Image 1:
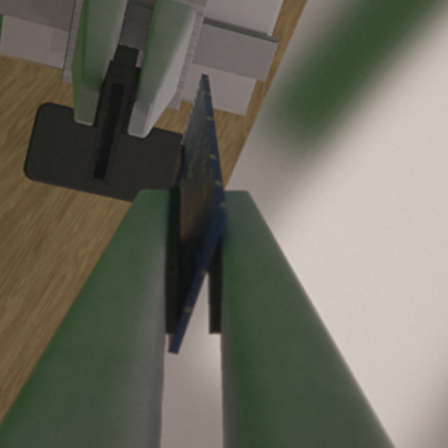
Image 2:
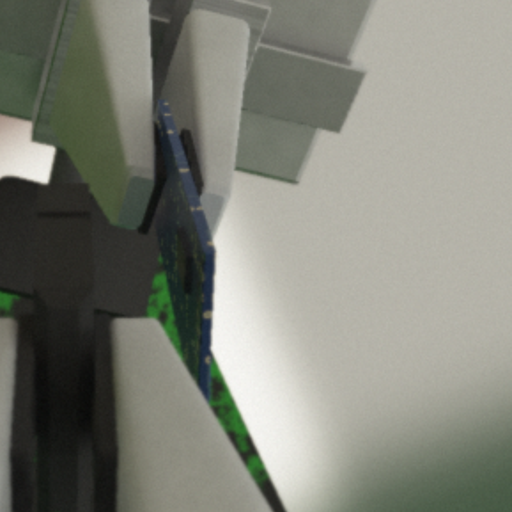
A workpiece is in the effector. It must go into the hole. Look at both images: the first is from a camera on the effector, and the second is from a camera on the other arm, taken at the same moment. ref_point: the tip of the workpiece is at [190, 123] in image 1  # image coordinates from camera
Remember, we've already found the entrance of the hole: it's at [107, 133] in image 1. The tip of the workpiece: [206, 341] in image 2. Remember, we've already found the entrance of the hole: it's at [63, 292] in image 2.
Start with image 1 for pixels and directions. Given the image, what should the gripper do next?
Tilt the workpiece's back end 5° away from the camera, pivoting on its leading end. Shift the workpiece 0.019 m left and 0.007 m away from the camera. Then push it straight in.

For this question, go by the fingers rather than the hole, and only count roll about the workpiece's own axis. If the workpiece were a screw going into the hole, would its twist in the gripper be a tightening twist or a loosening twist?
It would be a tightening twist of 16 degrees.
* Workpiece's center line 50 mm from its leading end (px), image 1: [193, 232]
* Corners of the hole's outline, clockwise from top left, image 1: [112, 82], [125, 85], [103, 180], [92, 177]
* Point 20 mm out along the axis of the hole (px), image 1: [96, 175]
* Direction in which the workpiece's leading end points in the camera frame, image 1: [-0.04, -0.43, 0.90]
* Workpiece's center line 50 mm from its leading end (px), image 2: [168, 196]
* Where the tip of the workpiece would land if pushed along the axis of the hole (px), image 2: [208, 350]
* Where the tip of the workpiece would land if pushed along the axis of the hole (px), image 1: [190, 119]

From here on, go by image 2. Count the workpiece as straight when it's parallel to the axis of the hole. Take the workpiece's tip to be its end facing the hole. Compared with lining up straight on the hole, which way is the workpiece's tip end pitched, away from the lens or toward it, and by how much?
Toward the lens, 4°

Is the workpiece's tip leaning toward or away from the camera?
It's leaning toward the camera.

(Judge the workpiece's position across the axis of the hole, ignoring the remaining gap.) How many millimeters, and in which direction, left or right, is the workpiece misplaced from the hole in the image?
17 mm, right

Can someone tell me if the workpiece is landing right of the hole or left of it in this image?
It's landing right of it.
